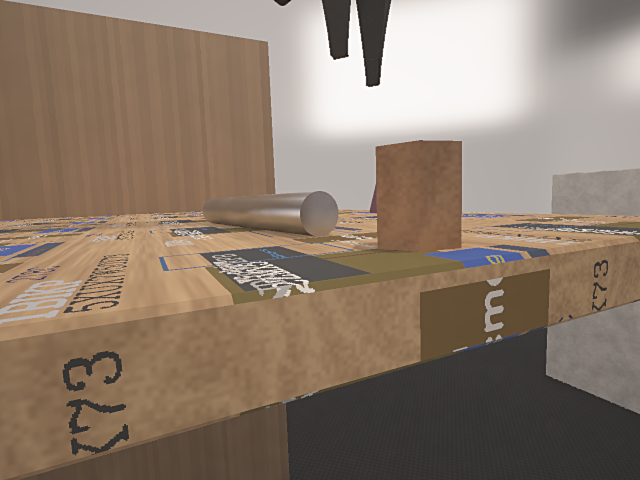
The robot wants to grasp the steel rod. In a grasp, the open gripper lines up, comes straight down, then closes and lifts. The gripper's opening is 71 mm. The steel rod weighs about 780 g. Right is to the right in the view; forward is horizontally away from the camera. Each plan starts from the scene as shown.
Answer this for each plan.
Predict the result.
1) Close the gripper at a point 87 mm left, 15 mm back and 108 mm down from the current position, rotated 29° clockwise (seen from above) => It's held firmly, and lifts cleanly.
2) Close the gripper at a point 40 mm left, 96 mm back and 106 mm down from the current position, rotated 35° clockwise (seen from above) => It swings in the fingers, since they grip too far from its center of mass.
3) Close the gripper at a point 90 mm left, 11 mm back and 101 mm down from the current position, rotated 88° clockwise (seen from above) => It slips out of the fingers as they lift.
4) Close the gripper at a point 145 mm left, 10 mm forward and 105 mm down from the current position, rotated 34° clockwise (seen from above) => A finger hits the steel rod on the way in.
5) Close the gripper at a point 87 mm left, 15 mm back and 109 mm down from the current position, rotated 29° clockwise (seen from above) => It's held firmly, and lifts cleanly.
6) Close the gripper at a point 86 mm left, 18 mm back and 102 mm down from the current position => It slips out of the fingers as they lift.
